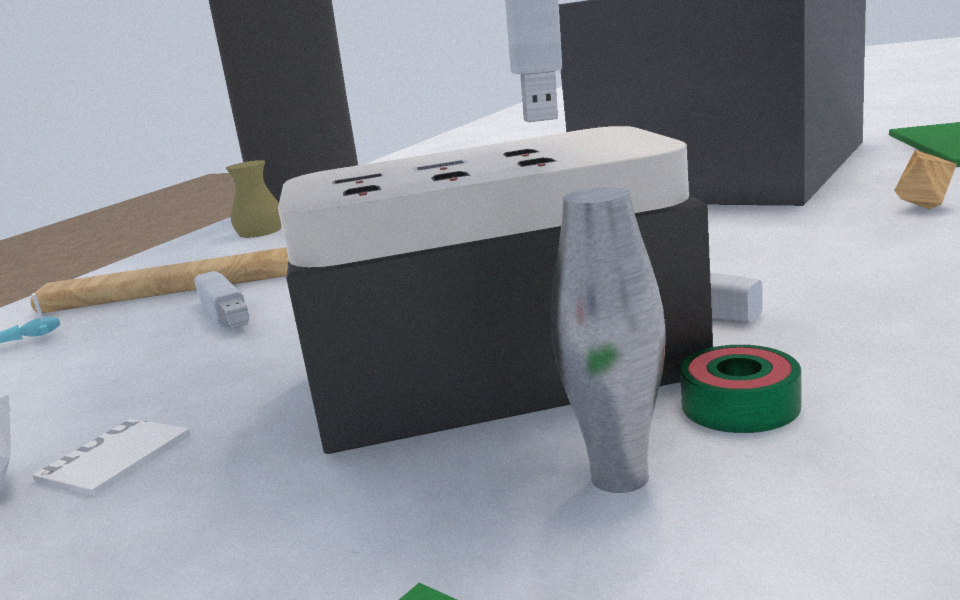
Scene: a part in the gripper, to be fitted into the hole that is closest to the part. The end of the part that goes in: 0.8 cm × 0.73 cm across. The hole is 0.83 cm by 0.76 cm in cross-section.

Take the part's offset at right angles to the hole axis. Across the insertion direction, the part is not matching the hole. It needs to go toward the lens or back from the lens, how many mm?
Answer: Toward the lens, 4 mm.
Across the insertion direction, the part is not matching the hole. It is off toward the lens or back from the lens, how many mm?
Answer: Back from the lens, 4 mm.
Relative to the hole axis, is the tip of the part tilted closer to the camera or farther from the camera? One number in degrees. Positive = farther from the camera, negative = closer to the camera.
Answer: -1
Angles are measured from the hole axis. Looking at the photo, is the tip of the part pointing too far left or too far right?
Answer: It's pointing too far left.
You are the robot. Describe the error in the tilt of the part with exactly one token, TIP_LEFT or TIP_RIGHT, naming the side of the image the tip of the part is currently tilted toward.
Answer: TIP_LEFT
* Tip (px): (539, 119)
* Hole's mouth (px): (535, 161)
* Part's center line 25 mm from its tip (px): (532, 17)
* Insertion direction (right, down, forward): [0.13, 0.94, 0.33]
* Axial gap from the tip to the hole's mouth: 10 mm
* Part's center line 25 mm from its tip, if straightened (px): (528, 18)
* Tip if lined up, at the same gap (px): (531, 122)
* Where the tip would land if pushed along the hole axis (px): (543, 157)
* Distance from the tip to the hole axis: 5 mm
